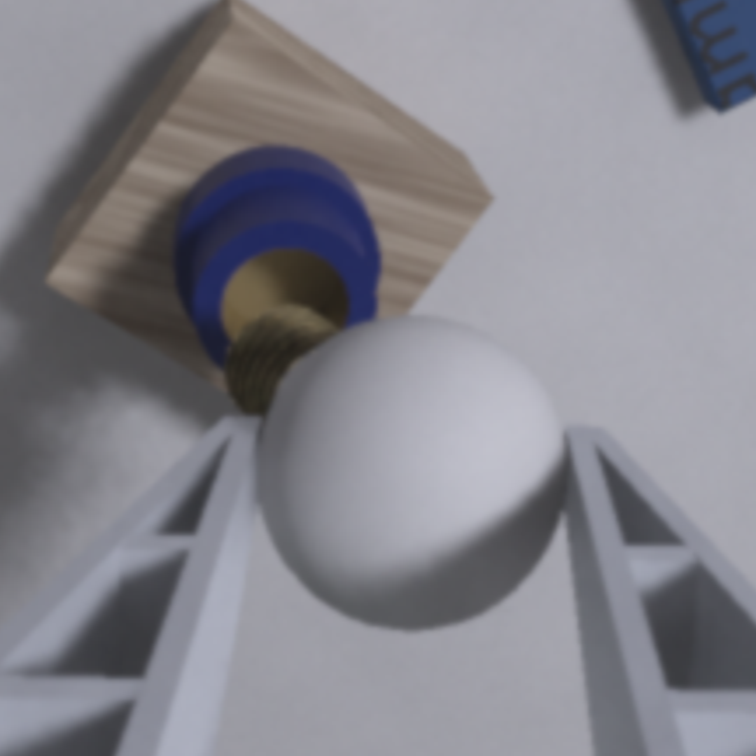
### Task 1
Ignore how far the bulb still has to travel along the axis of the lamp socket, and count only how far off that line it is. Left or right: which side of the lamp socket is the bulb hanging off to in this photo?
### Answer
left
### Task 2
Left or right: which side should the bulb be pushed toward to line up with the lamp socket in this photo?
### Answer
right
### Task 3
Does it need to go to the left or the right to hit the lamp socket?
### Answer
right
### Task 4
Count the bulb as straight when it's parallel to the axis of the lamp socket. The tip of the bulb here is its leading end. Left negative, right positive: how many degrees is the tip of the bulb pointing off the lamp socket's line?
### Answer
-20°
